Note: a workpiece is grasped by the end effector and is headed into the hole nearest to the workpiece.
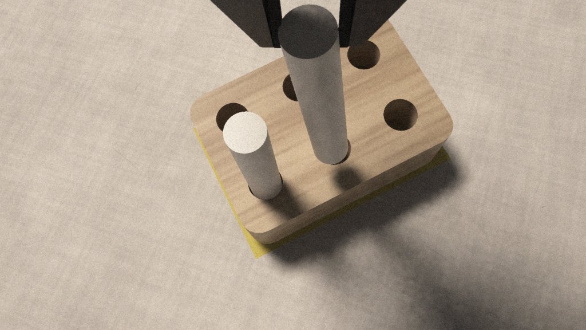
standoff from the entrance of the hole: 19 mm
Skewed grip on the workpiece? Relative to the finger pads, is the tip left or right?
right
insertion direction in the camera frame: [0.05, 0.27, 0.96]
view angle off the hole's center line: 18 degrees
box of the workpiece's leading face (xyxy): [313, 131, 348, 164]
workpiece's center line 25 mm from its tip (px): (326, 125)
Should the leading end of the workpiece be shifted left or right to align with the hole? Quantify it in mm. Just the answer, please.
1 mm right
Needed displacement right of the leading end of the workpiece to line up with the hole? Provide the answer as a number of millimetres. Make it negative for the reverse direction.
1
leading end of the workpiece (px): (330, 147)
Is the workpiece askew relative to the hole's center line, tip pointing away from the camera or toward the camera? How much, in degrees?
1 degree away
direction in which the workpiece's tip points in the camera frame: [0.13, 0.26, 0.96]
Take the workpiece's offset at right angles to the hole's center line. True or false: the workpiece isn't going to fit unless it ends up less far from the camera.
False
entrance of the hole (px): (333, 148)
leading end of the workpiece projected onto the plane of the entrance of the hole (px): (329, 161)
